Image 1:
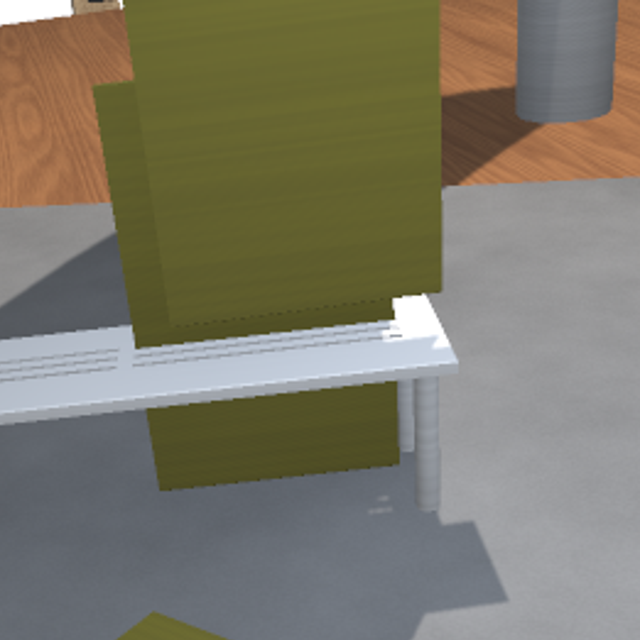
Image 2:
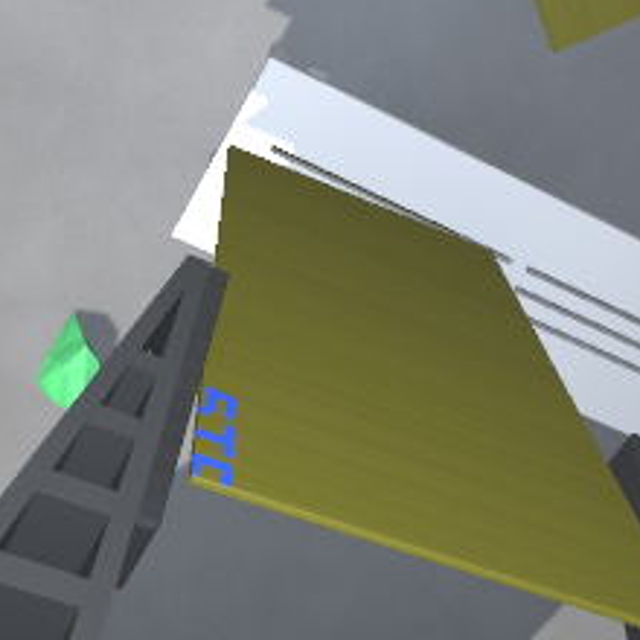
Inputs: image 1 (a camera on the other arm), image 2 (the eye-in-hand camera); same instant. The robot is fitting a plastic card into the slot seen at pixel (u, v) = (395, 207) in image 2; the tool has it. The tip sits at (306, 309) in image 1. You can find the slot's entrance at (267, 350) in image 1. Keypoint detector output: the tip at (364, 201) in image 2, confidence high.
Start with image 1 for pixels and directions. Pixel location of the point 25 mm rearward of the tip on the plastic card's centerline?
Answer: (296, 180)
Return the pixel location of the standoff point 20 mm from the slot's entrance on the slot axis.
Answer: (257, 253)
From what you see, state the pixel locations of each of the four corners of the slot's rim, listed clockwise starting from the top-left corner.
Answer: (137, 363), (397, 334), (398, 337), (136, 366)
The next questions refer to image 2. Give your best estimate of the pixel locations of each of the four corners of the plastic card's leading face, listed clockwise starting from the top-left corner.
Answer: (237, 146), (485, 248), (483, 252), (234, 150)
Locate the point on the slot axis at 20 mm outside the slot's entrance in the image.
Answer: (411, 253)
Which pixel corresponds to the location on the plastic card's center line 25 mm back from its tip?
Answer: (381, 263)
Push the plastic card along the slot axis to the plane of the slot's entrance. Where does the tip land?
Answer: (359, 184)
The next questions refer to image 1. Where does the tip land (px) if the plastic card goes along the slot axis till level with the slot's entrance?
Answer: (309, 347)
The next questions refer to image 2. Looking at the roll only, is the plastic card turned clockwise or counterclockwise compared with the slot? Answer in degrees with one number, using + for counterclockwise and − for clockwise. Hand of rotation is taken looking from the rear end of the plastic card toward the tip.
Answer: +3
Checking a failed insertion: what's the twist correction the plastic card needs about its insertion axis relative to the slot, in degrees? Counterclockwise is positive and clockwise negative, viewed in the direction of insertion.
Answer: -3°
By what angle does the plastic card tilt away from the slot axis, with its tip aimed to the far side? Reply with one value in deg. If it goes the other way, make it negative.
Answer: 0
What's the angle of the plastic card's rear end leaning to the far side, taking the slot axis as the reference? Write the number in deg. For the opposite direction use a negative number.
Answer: 0
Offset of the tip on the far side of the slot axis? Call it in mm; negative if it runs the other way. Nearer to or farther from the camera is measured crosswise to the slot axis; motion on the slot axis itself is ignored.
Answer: -7
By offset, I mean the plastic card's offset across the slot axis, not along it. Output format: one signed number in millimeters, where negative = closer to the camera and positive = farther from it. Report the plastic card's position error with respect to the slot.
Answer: -7
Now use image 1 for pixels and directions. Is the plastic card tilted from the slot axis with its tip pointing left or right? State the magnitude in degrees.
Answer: 0°
